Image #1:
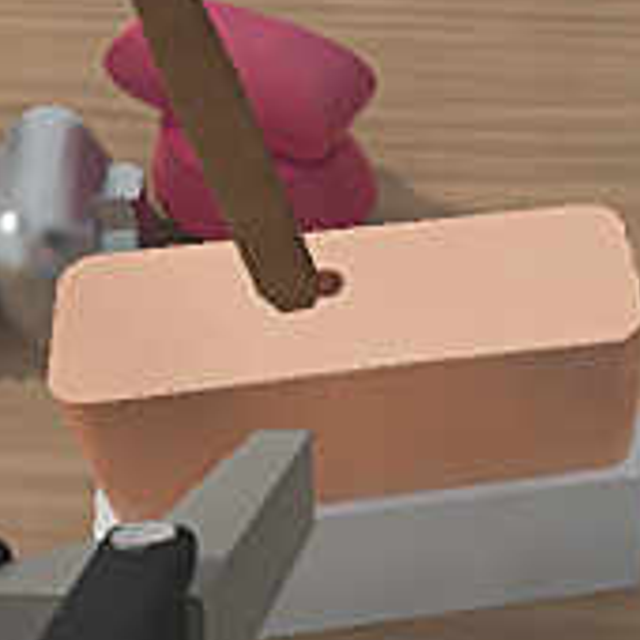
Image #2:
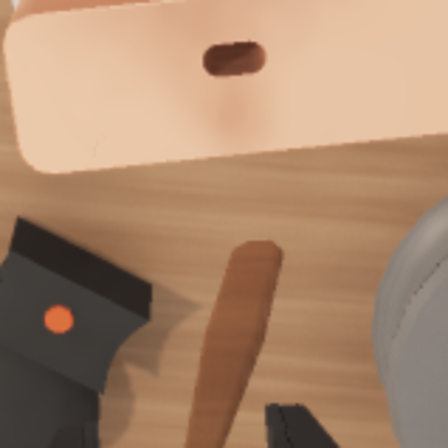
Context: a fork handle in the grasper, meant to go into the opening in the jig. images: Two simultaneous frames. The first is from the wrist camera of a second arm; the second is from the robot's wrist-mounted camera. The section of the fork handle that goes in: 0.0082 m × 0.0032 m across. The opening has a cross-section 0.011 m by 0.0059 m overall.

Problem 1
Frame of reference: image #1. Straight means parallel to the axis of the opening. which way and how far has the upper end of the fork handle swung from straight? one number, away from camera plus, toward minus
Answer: +7°
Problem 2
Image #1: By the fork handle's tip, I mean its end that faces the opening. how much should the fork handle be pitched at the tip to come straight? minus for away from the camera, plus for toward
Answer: -7°
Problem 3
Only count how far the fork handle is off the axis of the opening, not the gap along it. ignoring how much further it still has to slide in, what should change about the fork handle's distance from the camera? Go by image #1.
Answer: make it farther
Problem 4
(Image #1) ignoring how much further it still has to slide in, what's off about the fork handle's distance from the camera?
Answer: it's too close
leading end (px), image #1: [297, 305]
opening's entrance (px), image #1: [309, 285]
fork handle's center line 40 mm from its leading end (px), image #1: [189, 53]
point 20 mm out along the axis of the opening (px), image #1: [290, 195]
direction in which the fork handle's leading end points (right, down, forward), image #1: [0.14, 0.67, 0.73]
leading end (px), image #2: [259, 245]
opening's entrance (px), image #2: [234, 59]
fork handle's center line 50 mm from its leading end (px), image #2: [220, 386]
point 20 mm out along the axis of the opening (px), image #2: [239, 97]
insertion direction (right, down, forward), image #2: [-0.01, -0.32, 0.95]
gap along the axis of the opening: 23.6 mm
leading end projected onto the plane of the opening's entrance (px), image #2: [251, 188]
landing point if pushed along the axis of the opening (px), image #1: [320, 409]
